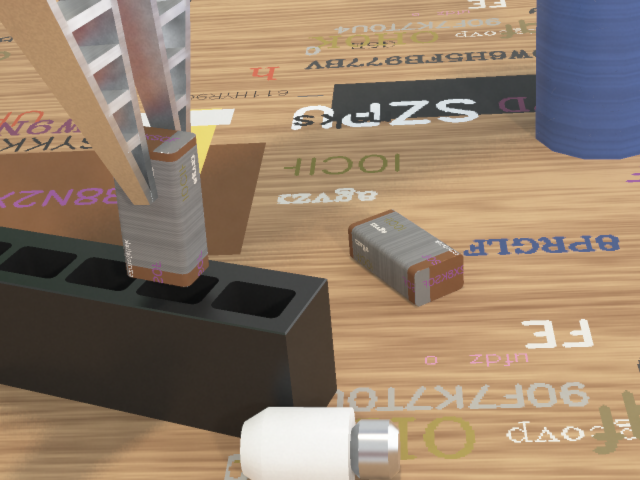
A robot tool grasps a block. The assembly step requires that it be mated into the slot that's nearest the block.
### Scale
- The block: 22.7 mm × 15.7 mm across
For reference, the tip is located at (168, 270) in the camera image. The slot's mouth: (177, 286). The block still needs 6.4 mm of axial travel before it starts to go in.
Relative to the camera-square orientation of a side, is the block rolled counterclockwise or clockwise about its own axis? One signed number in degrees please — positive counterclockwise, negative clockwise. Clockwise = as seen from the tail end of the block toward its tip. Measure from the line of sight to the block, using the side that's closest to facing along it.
-32
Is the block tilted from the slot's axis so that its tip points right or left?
left
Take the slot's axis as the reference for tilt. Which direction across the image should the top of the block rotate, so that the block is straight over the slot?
Left
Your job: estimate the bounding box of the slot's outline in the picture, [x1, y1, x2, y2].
[132, 267, 221, 305]
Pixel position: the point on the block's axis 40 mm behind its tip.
(154, 155)
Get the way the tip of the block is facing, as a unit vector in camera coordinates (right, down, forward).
[0.04, 0.88, 0.48]
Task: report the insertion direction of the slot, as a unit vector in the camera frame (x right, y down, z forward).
[0.08, 0.86, 0.50]
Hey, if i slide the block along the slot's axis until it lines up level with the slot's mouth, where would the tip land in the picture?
(171, 287)
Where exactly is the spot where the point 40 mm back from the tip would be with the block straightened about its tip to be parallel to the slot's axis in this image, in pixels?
(149, 156)
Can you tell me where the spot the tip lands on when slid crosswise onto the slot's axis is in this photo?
(174, 269)
